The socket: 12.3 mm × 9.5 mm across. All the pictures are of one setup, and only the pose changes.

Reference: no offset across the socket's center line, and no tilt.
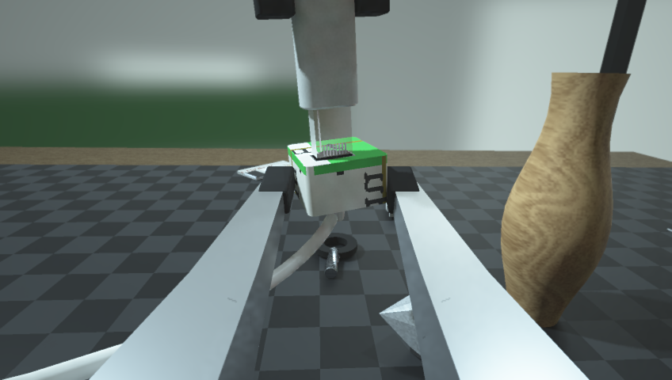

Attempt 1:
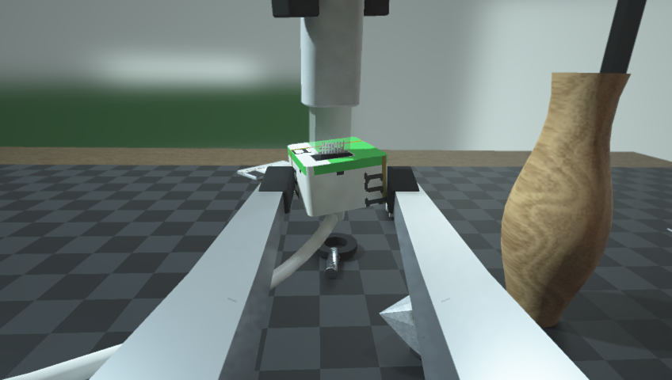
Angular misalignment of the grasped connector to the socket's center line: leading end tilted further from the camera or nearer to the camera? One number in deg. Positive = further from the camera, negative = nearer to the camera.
1
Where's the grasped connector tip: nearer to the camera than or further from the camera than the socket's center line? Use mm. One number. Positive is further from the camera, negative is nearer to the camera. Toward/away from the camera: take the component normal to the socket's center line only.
2
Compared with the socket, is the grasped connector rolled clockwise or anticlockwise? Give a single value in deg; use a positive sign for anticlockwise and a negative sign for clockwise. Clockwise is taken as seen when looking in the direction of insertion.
2

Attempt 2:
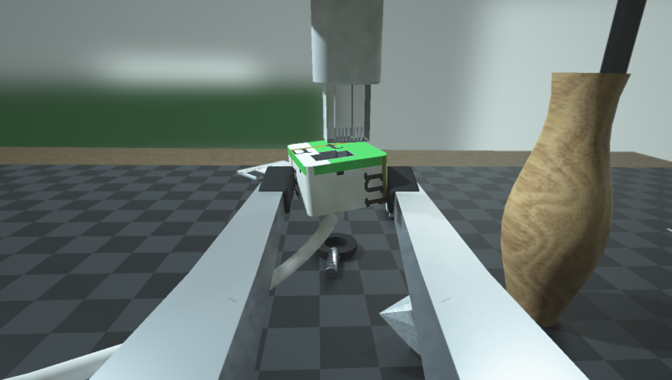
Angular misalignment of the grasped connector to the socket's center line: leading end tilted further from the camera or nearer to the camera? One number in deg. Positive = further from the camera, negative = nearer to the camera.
0
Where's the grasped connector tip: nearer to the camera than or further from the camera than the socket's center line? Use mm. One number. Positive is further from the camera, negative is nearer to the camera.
-13
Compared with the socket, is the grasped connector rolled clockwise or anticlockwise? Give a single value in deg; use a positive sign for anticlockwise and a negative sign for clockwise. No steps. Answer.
-9
